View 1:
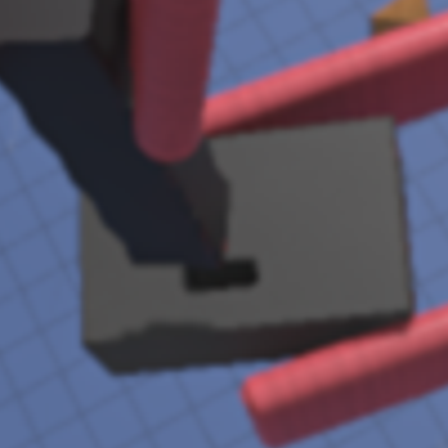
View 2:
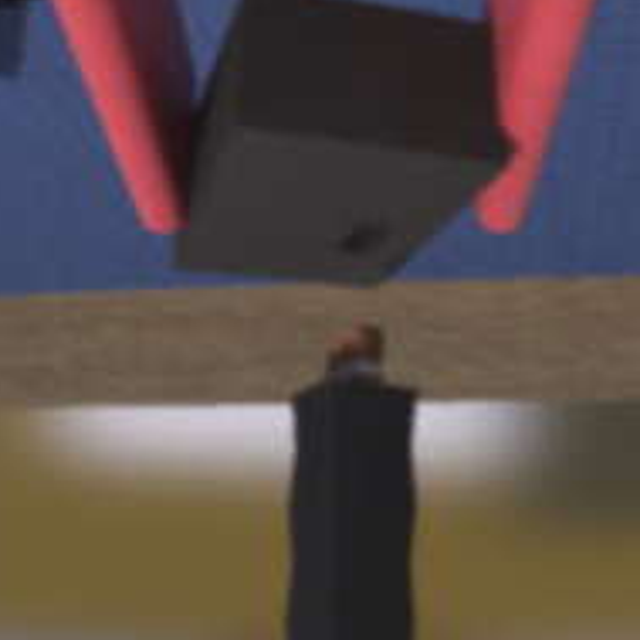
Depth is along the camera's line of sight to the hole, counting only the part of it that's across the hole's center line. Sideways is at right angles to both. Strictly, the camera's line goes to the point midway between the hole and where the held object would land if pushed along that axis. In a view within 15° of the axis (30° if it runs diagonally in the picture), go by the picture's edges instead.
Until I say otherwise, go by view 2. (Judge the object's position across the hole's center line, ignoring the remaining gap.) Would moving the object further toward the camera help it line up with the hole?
Yes
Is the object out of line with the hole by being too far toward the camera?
No
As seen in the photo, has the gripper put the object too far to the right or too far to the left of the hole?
It has put it too far to the left.
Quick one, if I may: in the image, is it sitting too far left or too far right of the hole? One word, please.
left
